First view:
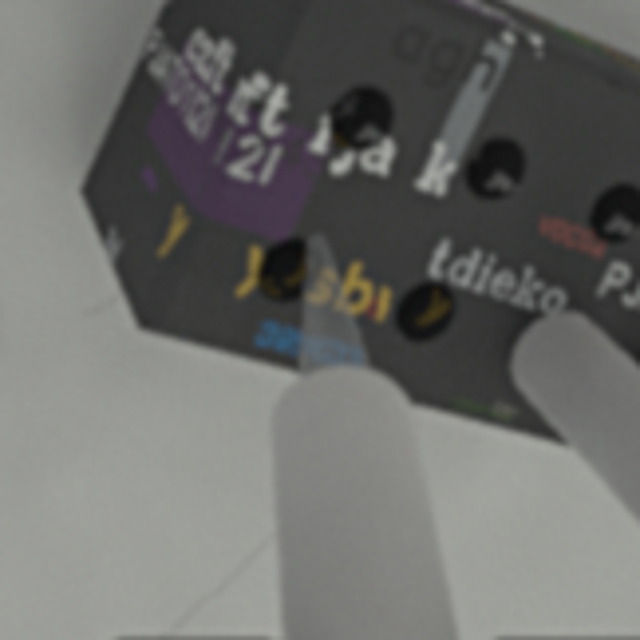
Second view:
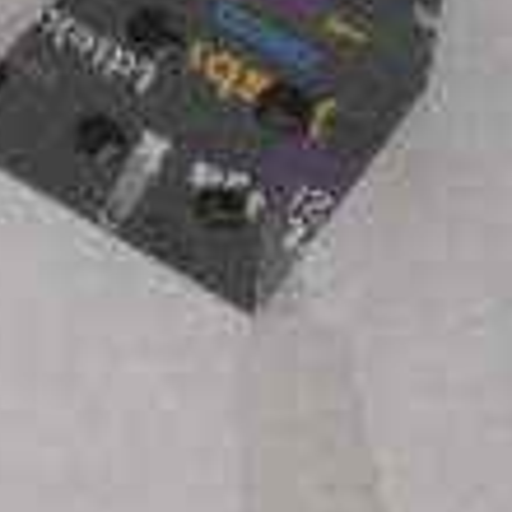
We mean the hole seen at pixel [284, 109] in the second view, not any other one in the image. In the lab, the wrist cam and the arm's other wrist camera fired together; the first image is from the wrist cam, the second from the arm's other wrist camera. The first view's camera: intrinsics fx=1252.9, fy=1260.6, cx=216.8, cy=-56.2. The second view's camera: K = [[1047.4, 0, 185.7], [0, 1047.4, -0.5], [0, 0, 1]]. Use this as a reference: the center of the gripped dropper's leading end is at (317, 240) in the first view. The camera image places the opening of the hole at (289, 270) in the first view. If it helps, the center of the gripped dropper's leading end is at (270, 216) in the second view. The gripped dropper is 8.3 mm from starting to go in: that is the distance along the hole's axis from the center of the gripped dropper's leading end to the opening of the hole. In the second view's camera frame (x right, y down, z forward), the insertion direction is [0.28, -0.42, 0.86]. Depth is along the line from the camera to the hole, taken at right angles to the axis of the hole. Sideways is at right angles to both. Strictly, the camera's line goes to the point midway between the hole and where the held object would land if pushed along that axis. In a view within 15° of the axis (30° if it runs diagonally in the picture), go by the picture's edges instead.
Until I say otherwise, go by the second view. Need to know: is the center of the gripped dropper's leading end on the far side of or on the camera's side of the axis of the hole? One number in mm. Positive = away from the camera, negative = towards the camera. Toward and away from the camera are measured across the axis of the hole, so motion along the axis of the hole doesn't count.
6.9
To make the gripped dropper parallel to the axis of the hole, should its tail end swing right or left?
left
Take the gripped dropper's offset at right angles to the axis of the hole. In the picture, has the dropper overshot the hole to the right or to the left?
It has overshot to the right.
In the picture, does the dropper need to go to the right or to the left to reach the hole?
It needs to go to the left.
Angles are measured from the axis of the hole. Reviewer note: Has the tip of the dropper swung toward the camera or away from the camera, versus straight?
The tip has swung 10° away from the camera.
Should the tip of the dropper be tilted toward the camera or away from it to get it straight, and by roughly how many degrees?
Toward the camera, 10°
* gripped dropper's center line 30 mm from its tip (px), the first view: (354, 520)
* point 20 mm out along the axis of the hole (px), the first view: (377, 397)
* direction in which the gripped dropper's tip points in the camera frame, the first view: [0.00, -0.35, 0.94]
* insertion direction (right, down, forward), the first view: [-0.28, -0.24, 0.93]
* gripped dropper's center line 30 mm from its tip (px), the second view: (302, 441)
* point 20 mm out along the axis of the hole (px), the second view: (238, 227)
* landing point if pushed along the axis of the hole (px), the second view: (287, 169)
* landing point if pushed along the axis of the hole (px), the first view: (284, 197)
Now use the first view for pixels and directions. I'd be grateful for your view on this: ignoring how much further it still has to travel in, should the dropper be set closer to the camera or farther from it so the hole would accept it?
farther
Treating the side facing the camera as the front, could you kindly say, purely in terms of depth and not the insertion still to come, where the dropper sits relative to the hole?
In front of it
